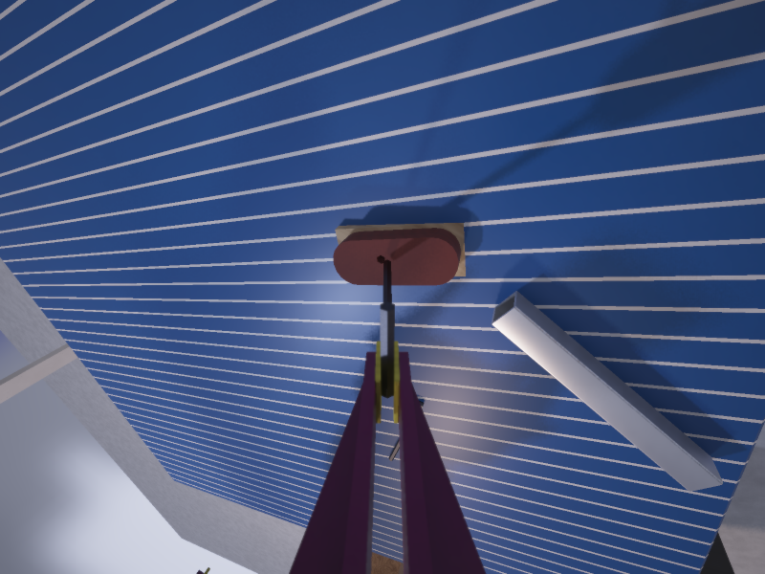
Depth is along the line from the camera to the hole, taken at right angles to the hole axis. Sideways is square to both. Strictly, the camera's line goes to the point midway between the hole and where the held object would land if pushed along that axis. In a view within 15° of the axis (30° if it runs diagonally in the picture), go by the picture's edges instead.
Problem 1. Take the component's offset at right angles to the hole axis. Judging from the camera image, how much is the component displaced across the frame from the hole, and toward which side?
3.4 mm toward the right
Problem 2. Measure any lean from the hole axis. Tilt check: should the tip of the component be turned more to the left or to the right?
right
